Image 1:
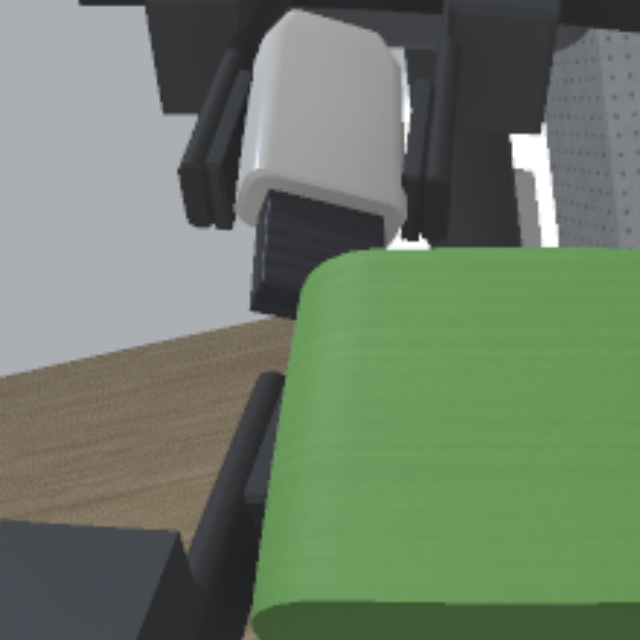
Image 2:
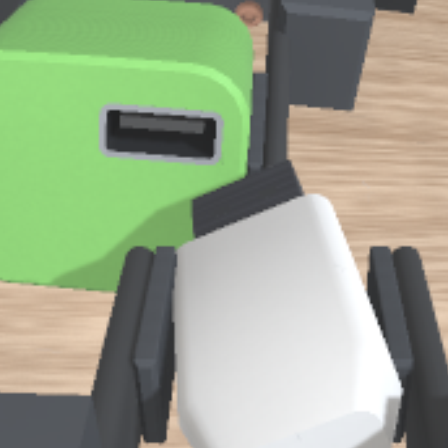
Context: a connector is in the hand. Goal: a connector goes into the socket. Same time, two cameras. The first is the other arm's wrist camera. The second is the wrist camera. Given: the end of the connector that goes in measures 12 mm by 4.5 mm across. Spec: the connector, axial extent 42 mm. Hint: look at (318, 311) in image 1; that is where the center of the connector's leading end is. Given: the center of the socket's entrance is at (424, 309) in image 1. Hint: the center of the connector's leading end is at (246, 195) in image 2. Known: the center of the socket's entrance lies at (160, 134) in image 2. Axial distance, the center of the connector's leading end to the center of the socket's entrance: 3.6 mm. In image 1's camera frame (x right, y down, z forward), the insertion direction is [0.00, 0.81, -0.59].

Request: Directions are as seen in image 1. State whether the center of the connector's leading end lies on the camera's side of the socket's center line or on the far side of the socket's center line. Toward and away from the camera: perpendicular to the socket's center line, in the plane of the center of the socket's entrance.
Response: far side
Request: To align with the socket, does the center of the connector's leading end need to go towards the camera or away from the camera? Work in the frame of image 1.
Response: towards
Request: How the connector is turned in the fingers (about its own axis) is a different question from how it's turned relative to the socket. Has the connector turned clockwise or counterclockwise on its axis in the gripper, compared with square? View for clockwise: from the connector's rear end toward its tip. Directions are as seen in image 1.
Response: counterclockwise
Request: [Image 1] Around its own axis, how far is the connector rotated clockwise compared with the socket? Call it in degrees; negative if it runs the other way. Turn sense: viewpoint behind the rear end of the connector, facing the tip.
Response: -27
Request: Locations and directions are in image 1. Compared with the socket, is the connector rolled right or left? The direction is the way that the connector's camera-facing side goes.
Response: right
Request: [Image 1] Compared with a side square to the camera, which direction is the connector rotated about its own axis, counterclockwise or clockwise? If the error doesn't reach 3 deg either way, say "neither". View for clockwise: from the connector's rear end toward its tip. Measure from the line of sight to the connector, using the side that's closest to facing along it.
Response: counterclockwise
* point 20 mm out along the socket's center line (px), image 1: (438, 147)
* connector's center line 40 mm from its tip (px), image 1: (328, 49)
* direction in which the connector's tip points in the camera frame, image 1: [0.11, 0.80, -0.58]
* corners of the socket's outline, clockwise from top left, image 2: (106, 109), (217, 118), (213, 159), (105, 150)
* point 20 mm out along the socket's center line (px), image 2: (136, 217)
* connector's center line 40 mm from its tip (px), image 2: (298, 444)
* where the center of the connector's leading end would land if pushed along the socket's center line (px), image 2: (247, 180)
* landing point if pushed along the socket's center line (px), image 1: (312, 343)
